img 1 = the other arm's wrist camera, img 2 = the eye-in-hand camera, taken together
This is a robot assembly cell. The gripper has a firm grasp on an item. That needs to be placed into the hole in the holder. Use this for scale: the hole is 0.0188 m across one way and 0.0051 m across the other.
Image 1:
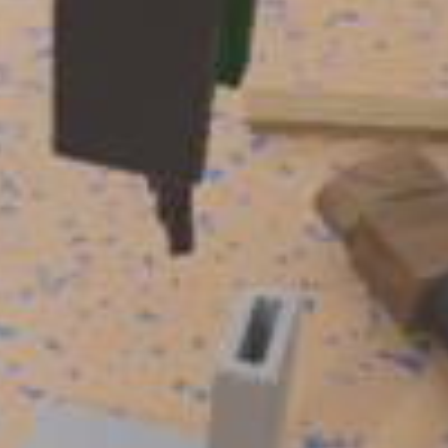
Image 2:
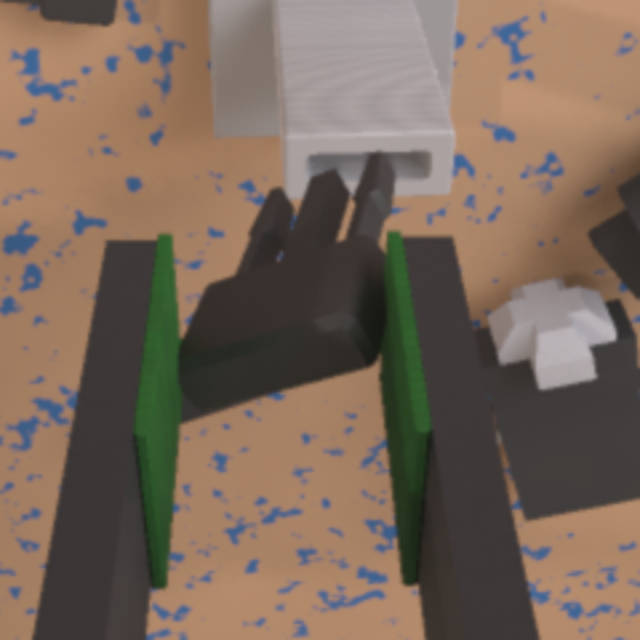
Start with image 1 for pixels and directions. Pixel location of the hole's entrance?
[259, 329]
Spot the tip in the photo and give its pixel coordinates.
[170, 218]
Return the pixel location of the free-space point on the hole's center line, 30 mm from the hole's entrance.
[275, 192]
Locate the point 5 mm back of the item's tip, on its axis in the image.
[168, 199]
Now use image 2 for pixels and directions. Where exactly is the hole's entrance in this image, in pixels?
[368, 166]
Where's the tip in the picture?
[331, 183]
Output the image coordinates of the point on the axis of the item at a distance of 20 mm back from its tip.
[296, 287]
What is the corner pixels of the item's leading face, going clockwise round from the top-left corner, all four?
[268, 189], [381, 149], [397, 176], [284, 214]
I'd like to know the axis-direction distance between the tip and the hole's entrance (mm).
26.4
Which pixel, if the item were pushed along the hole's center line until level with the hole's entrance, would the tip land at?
[317, 76]
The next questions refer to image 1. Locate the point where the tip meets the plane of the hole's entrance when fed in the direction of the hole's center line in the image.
[164, 339]
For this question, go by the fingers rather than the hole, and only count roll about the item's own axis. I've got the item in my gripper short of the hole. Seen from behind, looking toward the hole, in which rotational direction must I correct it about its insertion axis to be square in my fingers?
Clockwise
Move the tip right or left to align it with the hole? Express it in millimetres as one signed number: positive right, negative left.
16.9
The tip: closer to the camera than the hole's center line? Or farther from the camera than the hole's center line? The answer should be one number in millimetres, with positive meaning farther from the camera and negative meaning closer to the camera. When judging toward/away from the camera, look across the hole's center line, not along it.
-4.7
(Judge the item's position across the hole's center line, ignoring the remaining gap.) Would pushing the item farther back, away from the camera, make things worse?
No
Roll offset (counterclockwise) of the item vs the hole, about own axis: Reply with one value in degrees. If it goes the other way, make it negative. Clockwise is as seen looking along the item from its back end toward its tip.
29
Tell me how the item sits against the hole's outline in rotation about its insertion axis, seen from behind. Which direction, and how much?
Counterclockwise, 29 degrees
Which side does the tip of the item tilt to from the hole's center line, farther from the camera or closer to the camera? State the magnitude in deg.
15 degrees farther
